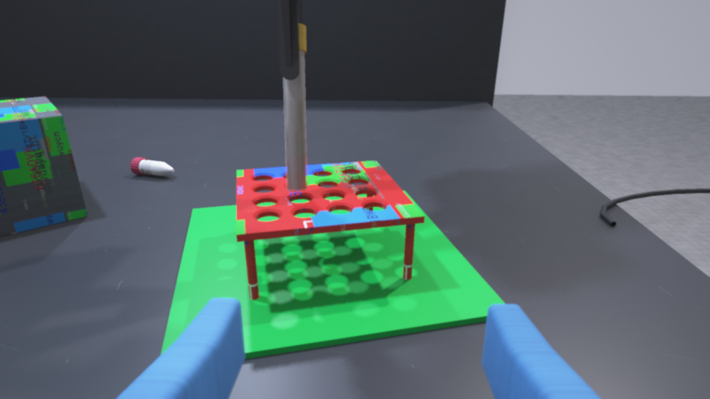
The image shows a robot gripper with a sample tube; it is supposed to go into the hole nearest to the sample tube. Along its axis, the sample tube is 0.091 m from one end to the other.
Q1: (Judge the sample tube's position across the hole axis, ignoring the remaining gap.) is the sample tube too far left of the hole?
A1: yes

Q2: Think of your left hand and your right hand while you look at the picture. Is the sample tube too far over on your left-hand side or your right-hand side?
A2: It's too far over on the left-hand side.

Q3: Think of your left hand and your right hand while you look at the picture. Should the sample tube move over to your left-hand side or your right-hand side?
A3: It should move over to the right-hand side.

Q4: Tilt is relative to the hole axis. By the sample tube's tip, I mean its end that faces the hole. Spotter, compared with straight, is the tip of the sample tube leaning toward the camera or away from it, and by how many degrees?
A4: Toward the camera, 19.9°
